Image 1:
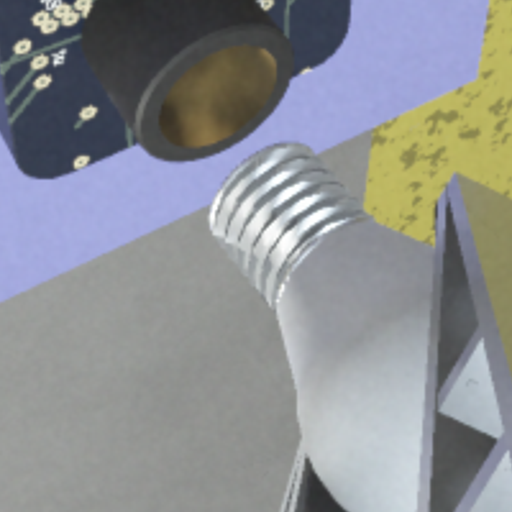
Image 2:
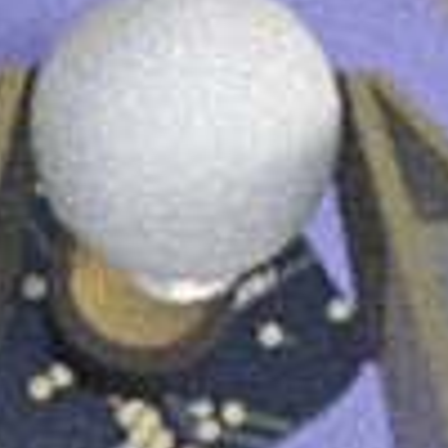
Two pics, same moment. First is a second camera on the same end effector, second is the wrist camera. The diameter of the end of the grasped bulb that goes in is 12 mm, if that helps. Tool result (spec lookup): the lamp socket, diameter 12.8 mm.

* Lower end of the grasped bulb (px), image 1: (261, 190)
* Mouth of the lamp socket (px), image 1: (219, 97)
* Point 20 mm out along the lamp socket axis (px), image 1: (326, 247)
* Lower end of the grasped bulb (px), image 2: (183, 234)
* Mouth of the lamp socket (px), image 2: (143, 273)
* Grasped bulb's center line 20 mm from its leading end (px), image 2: (184, 151)
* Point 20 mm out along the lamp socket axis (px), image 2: (161, 203)
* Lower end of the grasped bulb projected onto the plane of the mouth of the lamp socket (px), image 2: (173, 267)
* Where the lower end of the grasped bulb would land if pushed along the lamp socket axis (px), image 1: (211, 118)
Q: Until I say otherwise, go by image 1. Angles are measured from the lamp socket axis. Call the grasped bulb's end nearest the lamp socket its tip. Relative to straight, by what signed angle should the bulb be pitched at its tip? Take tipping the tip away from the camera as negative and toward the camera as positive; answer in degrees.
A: +3°
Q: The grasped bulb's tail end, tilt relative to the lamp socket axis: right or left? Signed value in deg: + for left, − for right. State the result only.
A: -4
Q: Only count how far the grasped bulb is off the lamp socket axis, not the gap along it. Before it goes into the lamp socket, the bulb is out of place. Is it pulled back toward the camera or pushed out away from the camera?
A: Pushed out
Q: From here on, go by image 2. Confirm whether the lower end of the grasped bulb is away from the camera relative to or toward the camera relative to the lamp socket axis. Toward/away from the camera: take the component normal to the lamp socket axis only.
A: Away
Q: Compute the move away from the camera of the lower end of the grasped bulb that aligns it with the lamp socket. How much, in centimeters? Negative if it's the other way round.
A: -0.13
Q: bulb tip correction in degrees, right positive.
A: -5
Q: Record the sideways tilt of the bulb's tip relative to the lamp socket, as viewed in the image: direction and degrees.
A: Right, 5°
